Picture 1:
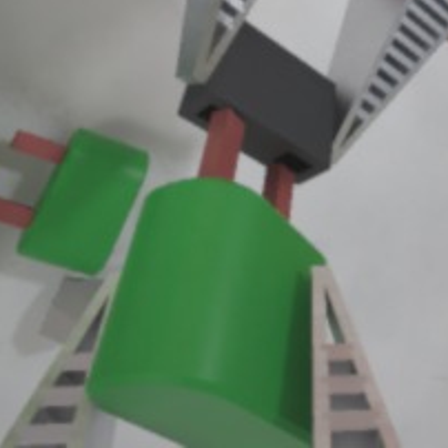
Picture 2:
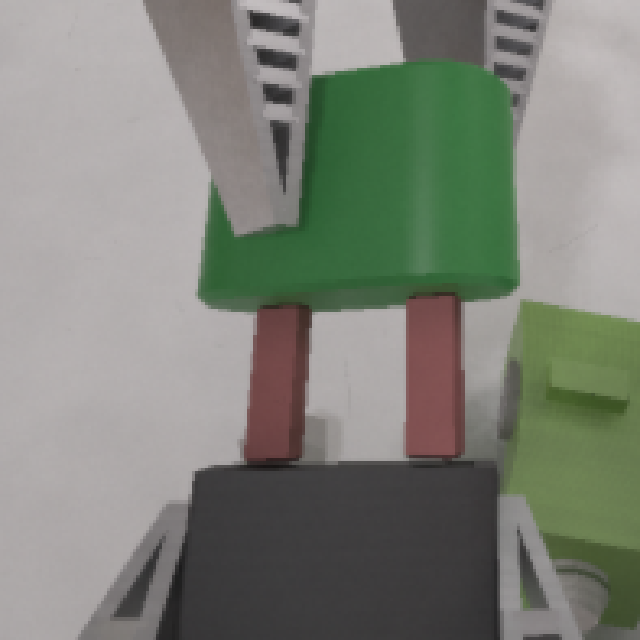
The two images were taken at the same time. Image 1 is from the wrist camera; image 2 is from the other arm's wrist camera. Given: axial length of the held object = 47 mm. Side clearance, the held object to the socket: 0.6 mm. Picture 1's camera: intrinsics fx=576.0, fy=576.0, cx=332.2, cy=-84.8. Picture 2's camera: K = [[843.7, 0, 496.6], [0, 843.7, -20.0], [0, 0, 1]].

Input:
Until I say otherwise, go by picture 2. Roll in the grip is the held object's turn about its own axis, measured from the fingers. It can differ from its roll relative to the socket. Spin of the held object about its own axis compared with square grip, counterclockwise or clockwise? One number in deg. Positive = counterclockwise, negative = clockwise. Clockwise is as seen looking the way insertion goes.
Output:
+28

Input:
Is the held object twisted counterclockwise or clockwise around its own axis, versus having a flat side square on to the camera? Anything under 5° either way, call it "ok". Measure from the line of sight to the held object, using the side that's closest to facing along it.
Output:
clockwise

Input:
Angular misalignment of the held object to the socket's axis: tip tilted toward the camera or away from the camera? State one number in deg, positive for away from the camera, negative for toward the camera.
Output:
-1

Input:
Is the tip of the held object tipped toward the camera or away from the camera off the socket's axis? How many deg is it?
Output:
toward, 1°

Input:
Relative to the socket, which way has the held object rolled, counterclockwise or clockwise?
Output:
clockwise

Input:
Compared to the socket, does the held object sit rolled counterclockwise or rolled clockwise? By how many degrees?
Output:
clockwise, 19°
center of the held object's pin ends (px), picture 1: [256, 144]
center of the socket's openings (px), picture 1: [256, 142]
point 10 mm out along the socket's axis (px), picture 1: [248, 185]
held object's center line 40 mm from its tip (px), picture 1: [217, 368]
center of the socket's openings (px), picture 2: [351, 465]
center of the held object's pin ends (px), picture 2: [352, 460]
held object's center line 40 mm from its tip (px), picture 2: [364, 145]
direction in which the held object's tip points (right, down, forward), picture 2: [0.03, 0.89, -0.45]
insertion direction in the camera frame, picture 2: [0.01, 0.90, -0.43]
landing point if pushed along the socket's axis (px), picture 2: [351, 465]
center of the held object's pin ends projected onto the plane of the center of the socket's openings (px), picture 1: [256, 142]
